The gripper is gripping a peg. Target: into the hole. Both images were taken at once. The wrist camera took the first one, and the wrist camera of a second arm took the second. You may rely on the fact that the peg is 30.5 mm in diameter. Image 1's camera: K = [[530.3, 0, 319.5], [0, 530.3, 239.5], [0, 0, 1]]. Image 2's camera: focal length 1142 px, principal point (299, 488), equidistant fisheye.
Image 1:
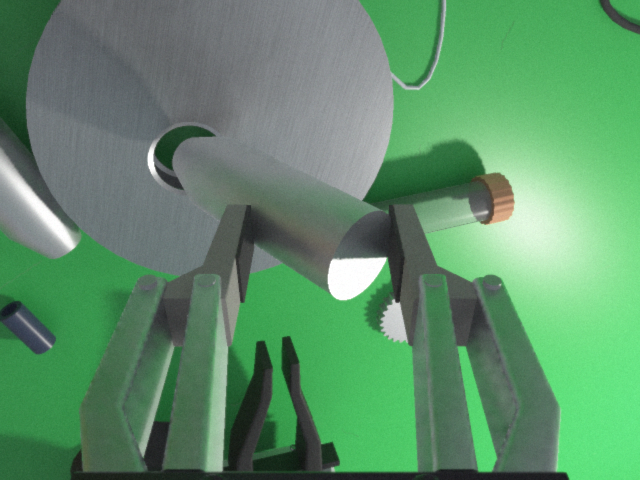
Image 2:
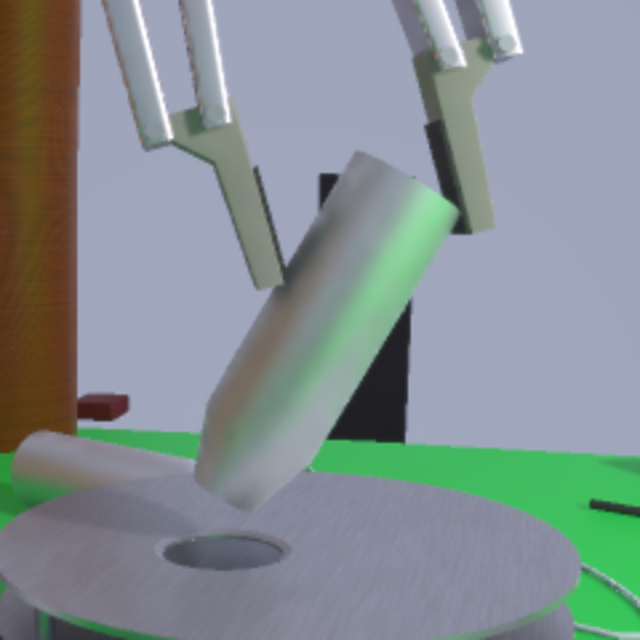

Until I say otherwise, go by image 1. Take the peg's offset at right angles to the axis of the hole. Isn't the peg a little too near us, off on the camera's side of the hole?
Yes
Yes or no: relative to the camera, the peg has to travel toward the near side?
No
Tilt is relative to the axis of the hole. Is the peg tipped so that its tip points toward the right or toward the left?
Its tip points toward the left.
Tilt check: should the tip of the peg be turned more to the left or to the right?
right
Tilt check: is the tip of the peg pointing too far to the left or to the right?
left
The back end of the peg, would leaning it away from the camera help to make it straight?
No
